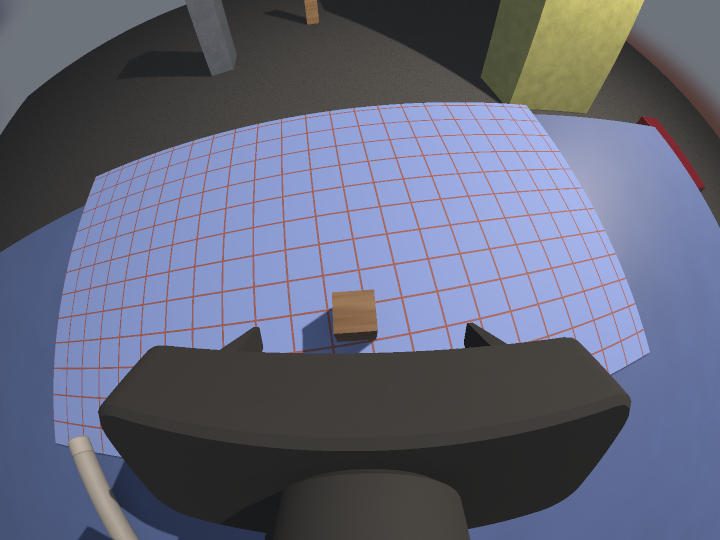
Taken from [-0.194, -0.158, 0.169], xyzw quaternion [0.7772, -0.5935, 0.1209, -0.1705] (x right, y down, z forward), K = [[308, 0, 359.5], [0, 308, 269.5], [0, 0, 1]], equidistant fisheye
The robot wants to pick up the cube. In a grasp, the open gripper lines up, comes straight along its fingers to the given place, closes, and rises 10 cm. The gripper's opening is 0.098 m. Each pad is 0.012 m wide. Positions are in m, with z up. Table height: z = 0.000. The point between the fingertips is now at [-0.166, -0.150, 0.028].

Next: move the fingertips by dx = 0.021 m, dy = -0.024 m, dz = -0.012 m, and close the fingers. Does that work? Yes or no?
Yes
